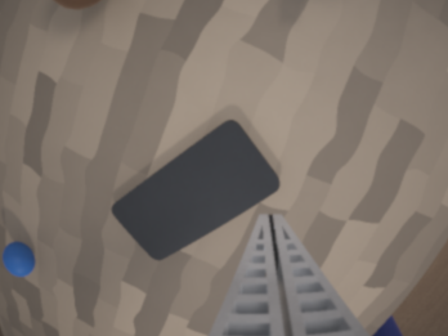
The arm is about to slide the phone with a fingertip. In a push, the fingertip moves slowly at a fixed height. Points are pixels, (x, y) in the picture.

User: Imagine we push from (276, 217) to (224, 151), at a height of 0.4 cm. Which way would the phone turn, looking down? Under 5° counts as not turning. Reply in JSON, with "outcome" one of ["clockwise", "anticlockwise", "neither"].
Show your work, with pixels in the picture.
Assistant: In the picture, it goes mostly up.
The center of mass is at (189, 198).
The push's line passes right of the center of mass.
Pushing up, right of the center of mass, turns it counterclockwise.
Answer: {"outcome": "anticlockwise"}
